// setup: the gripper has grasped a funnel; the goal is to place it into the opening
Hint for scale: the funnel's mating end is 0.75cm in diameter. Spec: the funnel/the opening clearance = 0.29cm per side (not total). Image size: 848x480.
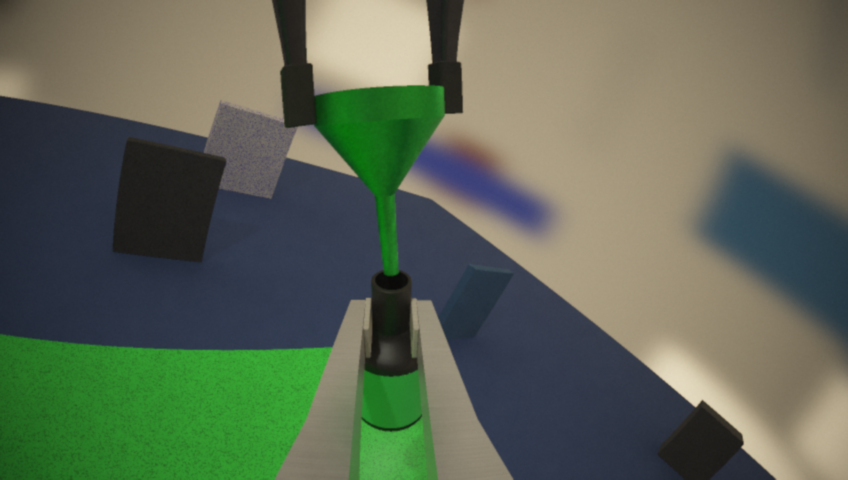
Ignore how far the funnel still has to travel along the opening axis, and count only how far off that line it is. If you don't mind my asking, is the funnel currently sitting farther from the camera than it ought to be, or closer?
farther
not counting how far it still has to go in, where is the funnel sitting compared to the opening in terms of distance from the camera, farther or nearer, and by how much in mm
farther, 2.6 mm
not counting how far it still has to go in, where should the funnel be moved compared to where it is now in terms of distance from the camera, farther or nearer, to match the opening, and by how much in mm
nearer, 2.6 mm
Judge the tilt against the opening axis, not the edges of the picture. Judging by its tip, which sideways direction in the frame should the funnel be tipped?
Left
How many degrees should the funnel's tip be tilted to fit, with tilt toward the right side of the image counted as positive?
-6°
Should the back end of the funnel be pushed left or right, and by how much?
Right, 6°
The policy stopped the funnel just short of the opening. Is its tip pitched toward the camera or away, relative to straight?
Its tip is pitched toward the camera.
